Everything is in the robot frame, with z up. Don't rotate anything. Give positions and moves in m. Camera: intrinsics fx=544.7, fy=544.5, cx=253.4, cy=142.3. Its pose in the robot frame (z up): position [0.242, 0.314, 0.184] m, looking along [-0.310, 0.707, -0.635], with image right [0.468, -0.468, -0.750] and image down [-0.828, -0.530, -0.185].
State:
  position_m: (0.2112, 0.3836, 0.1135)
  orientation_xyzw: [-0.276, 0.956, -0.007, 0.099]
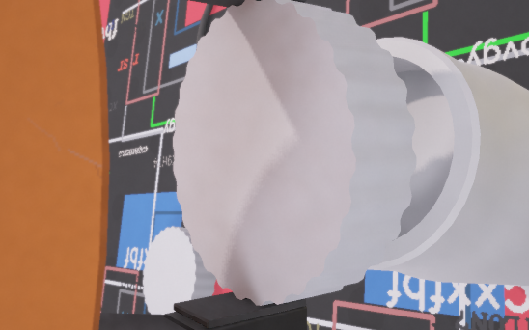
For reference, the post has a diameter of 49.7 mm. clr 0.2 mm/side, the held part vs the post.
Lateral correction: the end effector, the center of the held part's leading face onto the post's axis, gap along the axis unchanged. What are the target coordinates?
(0.2147, 0.3843, 0.1135)
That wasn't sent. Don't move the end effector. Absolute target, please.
(0.2112, 0.3836, 0.1135)
